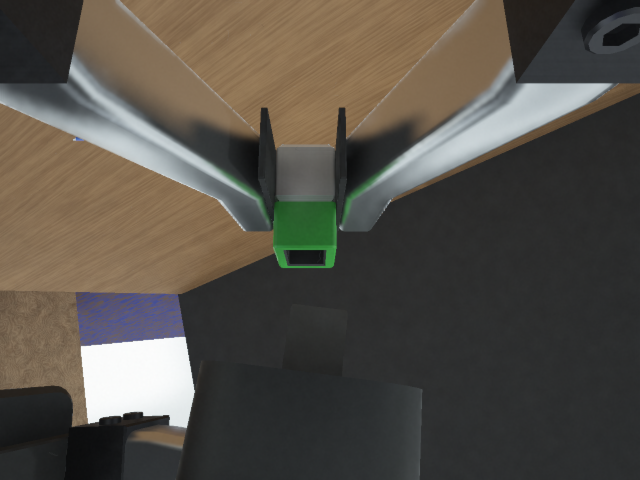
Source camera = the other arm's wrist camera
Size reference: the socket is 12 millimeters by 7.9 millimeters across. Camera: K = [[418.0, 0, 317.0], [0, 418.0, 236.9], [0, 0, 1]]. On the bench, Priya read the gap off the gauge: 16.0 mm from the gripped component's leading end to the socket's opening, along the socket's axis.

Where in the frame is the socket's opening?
[305, 258]
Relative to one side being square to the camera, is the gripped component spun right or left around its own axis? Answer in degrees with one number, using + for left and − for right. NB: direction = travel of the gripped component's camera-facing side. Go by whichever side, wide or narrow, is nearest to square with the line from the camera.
1
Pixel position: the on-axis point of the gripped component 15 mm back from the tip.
[305, 429]
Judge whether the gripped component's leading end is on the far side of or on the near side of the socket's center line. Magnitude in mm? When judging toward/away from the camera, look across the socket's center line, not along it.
near side, 27.5 mm
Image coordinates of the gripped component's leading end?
[319, 315]
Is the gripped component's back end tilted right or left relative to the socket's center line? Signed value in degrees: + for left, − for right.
7
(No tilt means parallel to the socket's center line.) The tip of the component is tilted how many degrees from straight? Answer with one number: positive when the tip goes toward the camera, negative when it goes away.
-3°
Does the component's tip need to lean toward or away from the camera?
It needs to lean toward the camera.
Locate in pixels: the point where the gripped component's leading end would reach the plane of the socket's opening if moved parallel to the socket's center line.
[319, 211]
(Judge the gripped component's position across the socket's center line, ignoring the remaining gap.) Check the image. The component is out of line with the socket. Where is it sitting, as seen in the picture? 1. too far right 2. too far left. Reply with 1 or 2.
1
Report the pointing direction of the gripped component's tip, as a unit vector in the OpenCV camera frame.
[0.12, -0.92, 0.36]
